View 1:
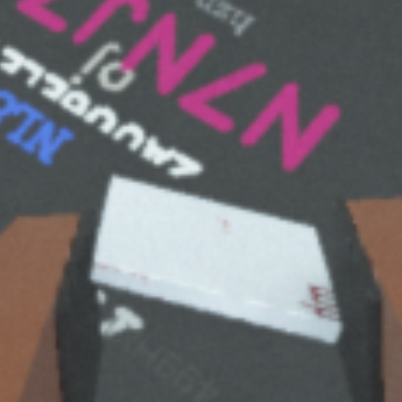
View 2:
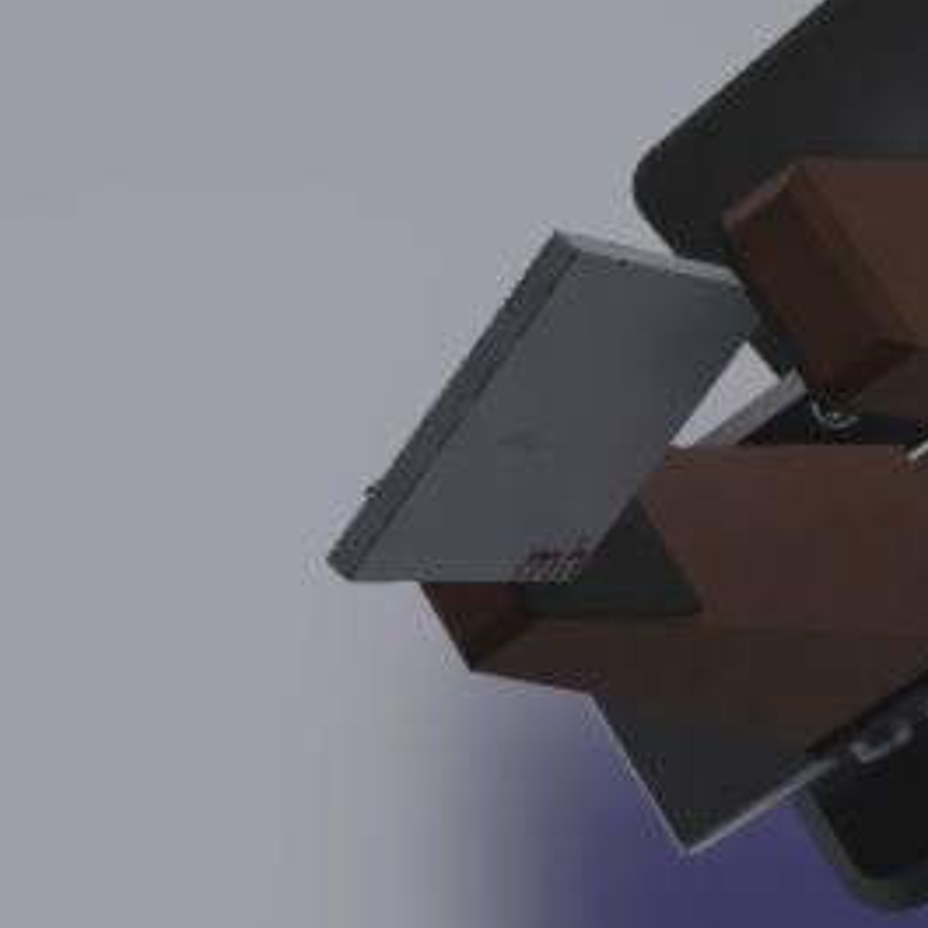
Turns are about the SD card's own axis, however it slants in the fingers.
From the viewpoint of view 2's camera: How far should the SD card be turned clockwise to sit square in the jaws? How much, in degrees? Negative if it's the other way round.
+18
